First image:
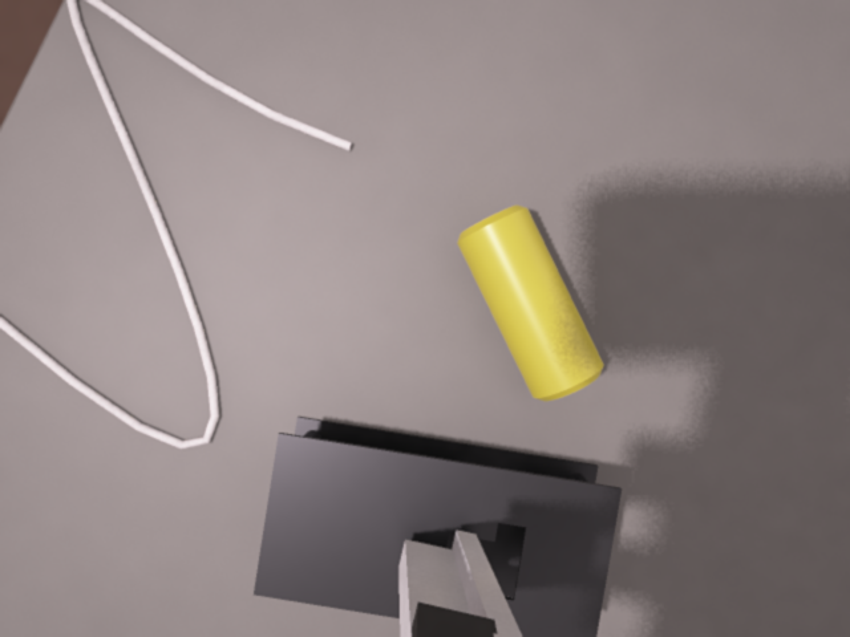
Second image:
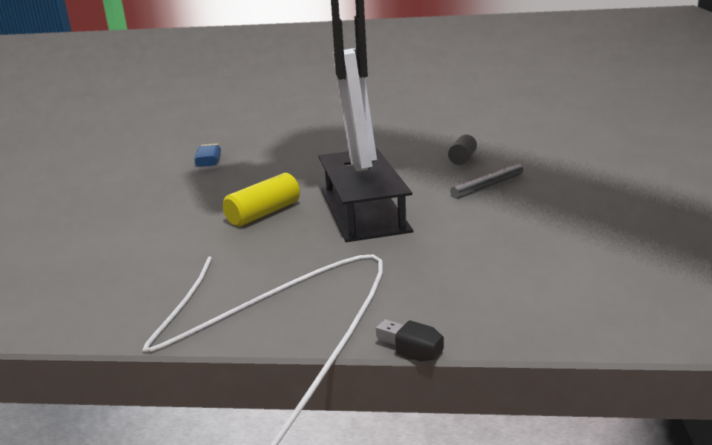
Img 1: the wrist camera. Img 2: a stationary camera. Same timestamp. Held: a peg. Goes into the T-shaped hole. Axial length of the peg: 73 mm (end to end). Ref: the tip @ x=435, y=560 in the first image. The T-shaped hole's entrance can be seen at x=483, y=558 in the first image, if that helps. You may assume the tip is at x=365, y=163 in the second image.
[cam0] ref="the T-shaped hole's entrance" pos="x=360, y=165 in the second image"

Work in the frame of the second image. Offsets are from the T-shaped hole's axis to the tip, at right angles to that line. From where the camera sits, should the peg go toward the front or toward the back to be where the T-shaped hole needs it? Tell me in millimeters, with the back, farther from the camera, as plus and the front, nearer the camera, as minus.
+12 mm
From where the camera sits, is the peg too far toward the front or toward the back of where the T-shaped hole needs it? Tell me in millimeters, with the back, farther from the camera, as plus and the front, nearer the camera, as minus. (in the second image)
-12 mm
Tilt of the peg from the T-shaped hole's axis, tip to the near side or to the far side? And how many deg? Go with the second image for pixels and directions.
near side, 1 degree
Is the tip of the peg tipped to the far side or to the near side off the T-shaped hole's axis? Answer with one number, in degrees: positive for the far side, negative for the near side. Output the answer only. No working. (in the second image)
-1
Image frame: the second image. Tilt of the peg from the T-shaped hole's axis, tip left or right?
right
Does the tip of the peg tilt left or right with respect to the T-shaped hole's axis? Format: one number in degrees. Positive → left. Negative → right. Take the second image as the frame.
-5
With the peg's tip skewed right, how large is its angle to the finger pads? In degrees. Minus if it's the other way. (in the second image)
5
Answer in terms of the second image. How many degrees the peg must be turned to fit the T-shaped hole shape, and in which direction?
4° counterclockwise
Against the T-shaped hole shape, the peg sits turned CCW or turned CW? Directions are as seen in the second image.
CW
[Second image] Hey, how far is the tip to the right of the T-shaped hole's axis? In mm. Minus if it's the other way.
3
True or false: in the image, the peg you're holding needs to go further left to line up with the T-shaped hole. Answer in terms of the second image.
True
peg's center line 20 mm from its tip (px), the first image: x=440, y=587
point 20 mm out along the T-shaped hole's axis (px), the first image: x=489, y=590
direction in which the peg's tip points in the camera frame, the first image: [-0.04, 0.05, 1.00]
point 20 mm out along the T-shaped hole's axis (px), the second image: x=358, y=137
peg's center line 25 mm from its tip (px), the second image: x=359, y=126
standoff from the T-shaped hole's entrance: 6 mm
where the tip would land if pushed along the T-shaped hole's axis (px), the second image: x=365, y=171
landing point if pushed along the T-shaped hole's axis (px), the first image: x=435, y=552
